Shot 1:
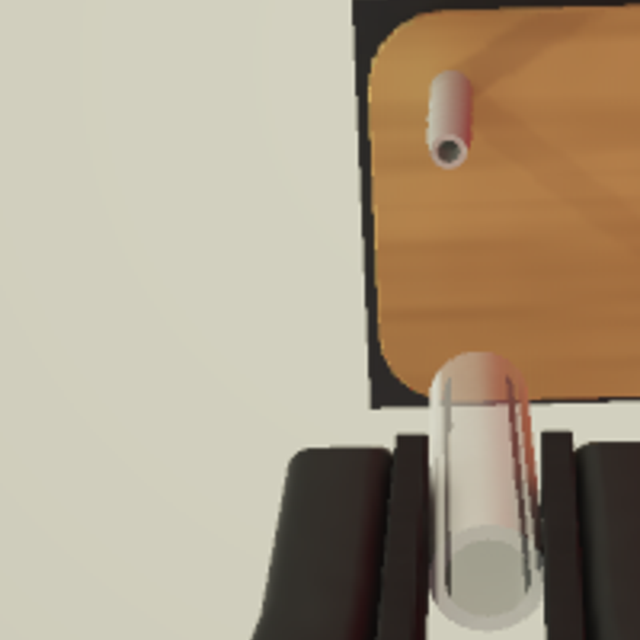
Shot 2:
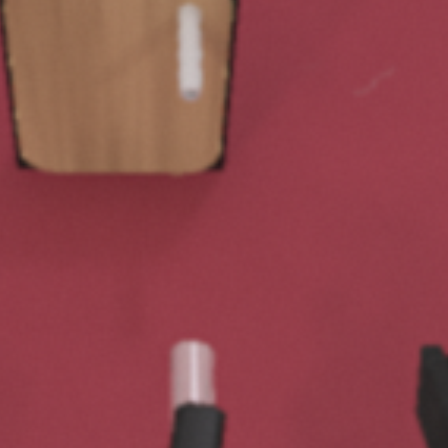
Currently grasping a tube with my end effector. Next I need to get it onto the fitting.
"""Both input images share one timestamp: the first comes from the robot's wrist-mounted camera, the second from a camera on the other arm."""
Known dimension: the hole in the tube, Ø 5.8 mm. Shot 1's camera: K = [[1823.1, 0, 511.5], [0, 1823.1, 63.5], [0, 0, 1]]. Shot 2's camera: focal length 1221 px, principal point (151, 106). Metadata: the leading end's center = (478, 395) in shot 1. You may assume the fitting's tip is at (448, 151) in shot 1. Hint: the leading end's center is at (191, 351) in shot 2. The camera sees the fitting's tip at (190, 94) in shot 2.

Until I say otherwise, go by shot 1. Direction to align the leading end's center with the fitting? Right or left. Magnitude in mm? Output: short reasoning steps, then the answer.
Leading end at (478, 395), fitting at (448, 151)
Gap along the axis ≈ 62.6 mm
Pushed straight on, it lands at (477, 157)
Its miss has a component of 29.0 px right
Scale that way ≈ 8.7 px/mm
Offset = 29.0 / 8.7 = 3.3 mm
=> 3.3 mm left
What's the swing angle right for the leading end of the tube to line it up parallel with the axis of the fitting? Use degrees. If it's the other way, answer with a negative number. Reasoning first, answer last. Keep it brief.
Leading end at (478, 395)
20 mm back along its center line: (485, 517)
If it were straight, that would be at (479, 517)
The difference has a component of 5.3 px right
At about 14.03 px/mm, that's 5.3 / 14.03 = 0.4 mm
Its tail end leans asin(0.4 / 20) = 1° that way, so its leading end points left
=> 1
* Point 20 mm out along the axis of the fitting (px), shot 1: (446, 210)
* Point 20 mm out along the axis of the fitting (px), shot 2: (192, 165)
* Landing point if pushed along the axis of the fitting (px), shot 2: (186, 103)
